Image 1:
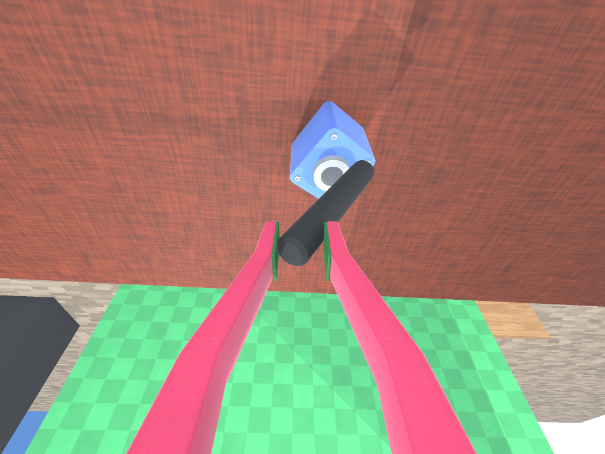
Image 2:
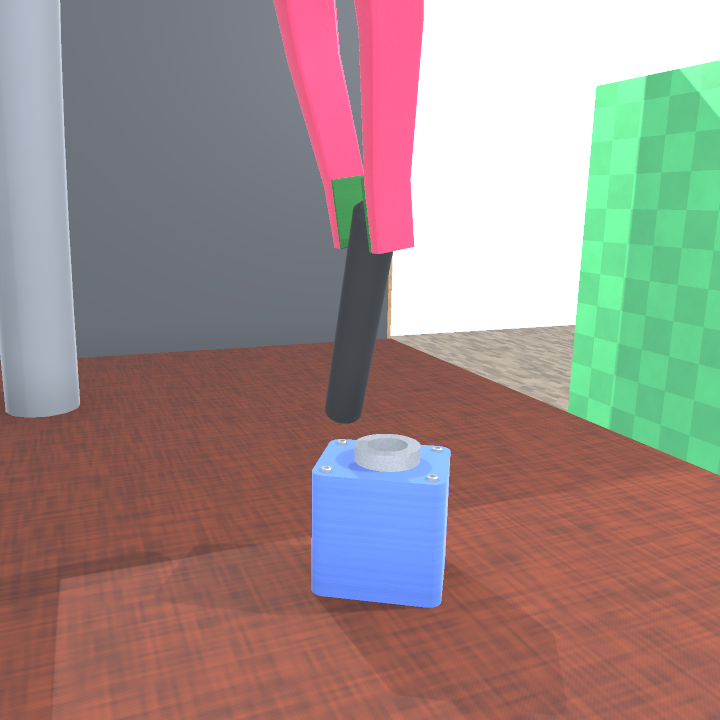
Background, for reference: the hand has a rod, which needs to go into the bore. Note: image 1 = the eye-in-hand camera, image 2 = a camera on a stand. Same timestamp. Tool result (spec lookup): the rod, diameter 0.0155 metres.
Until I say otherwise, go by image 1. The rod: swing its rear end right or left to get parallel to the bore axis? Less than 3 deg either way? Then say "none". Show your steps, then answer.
Leading end at (363, 170)
50 mm back along its center line: (333, 204)
If it were straight, that would be at (378, 220)
The difference has a component of 40.3 px left
At about 1.91 px/mm, that's 40.3 / 1.91 = 21.1 mm
Its rear end leans asin(21.1 / 50) = 25° that way, so its leading end points right
Final answer: Right

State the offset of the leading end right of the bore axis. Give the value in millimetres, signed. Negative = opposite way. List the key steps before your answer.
Leading end at (363, 170), bore at (332, 176)
Gap along the axis ≈ 9.0 mm
Pushed straight in, it lands at (361, 163)
Its miss has a component of 31.4 px right
Scale that way ≈ 1.45 px/mm
Offset = 31.4 / 1.45 = 21.7 mm
Final answer: 21.7

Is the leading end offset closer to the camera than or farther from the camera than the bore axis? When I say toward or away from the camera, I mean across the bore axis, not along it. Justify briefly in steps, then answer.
Image 1: leading end at (363, 170), bore at (332, 176)
Image 2: leading end at (342, 413), bore at (387, 444)
Let g be the gap along the axis, d the offset away from image 1's camera, and s the offset to the right in image 1
s ≈ 21.6 mm
In image 1 it looks -0.6 mm out along the axis: 0.55 g + 0.83 d - 0.08 s = -0.6
In image 2 it looks 12.3 mm out along the axis: 0.94 g + 0.25 d + 0.23 s = 12.3
Solving: g = 9.0 mm, d = -4.6 mm
Final answer: Closer

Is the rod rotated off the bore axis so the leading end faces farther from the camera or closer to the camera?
Farther
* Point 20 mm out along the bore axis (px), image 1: (334, 193)
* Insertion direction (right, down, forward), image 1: [0.00, -0.68, 0.73]
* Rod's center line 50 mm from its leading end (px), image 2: (358, 319)
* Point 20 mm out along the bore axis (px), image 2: (389, 396)
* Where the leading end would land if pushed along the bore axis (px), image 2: (342, 433)

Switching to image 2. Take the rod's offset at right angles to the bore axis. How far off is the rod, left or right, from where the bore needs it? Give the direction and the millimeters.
18.6 mm left

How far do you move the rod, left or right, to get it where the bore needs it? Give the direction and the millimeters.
18.6 mm right

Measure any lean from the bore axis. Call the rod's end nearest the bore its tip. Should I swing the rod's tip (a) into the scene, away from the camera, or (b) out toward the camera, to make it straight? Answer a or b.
b
